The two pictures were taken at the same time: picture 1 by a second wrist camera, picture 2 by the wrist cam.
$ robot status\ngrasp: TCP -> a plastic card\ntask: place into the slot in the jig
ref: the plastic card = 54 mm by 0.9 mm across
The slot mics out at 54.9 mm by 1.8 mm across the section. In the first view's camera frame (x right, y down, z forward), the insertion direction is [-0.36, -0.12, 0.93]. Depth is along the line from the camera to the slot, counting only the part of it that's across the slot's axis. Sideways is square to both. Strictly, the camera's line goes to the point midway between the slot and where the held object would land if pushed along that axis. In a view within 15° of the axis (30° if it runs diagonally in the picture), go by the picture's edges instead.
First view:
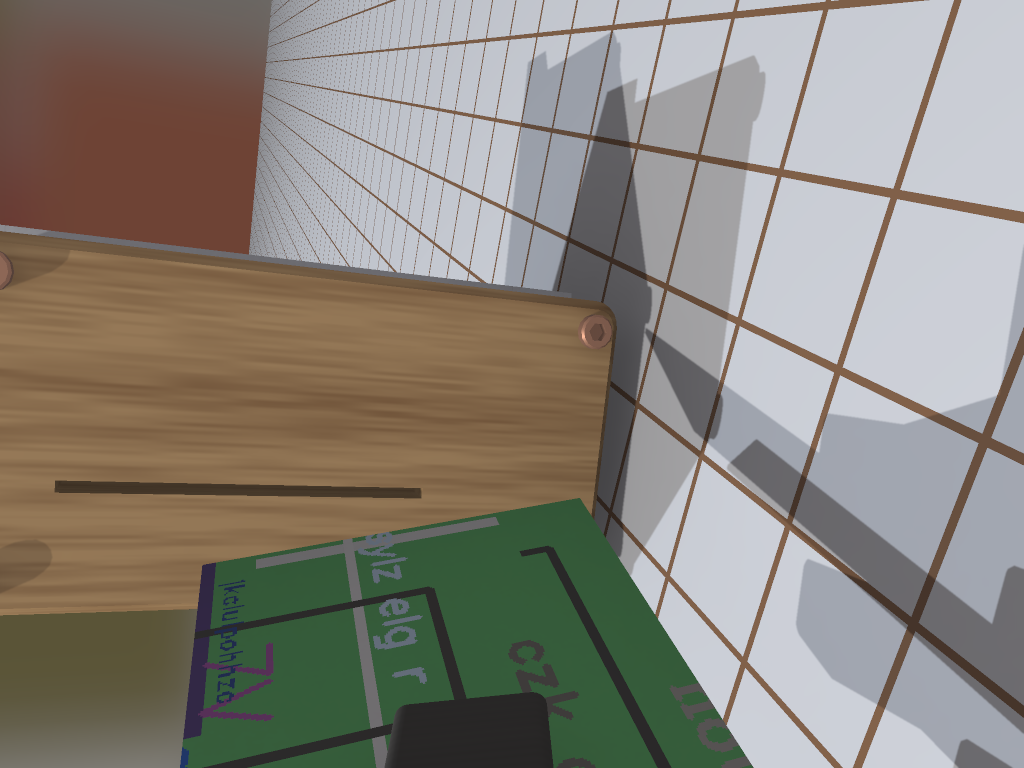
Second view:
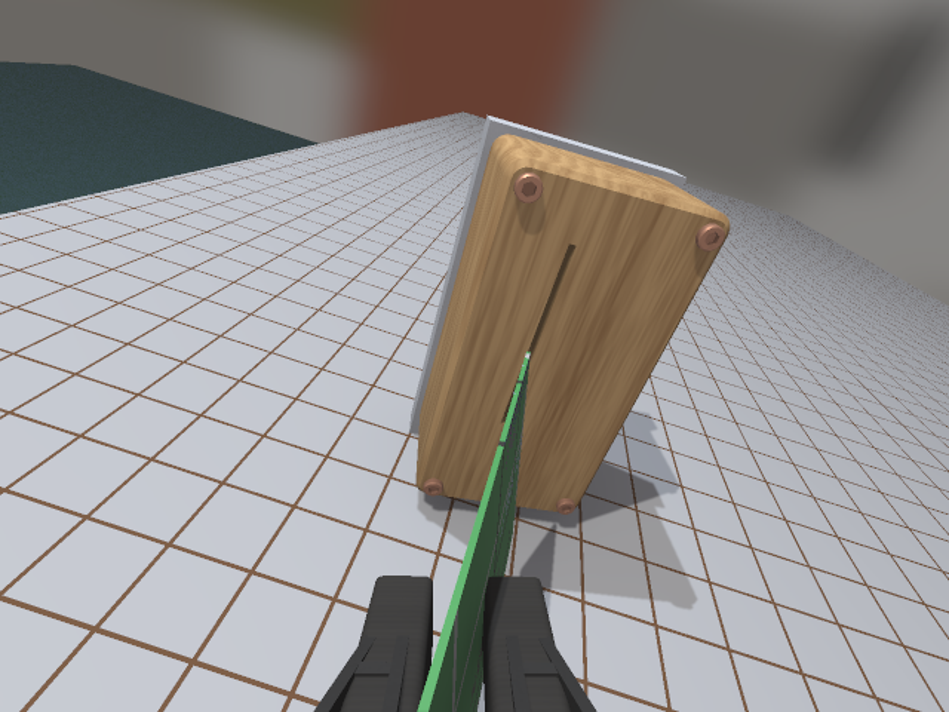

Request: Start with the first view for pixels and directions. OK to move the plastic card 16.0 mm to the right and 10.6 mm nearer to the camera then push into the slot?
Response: No. That move goes the wrong way. Swing the plastic card's back end 11° to the right and 13° nearer to the camera, pivoting on its tip. Twist it 14° clockwise, as seen from its back end. Move the plastic card 16.0 mm to the left and 10.6 mm nearer to the camera. Then slide it straight in.
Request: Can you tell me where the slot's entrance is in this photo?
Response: [252, 490]
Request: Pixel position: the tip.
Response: [401, 531]
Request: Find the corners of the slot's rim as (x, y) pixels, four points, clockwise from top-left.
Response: [59, 480], [419, 488], [418, 498], [58, 492]
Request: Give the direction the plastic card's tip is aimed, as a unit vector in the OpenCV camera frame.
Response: [-0.27, -0.40, 0.87]
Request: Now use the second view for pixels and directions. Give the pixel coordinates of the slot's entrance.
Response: [534, 344]
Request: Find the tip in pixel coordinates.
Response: [519, 451]
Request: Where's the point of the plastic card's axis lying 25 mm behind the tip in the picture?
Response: [501, 526]
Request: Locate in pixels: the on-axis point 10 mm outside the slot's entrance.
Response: [540, 365]
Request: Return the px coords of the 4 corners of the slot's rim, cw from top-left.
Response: [568, 246], [575, 247], [506, 423], [500, 421]
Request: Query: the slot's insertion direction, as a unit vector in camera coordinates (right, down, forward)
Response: [-0.06, -0.54, 0.84]
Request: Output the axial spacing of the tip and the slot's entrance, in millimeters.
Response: 20.0
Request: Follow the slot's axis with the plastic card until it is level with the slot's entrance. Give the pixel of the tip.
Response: [509, 401]
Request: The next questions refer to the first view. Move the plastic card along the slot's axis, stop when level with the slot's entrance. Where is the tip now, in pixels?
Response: [373, 496]
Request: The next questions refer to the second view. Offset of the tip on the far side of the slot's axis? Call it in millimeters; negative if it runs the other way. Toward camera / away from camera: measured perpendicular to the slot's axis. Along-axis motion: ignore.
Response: 16.4
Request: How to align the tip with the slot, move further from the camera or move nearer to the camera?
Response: Nearer
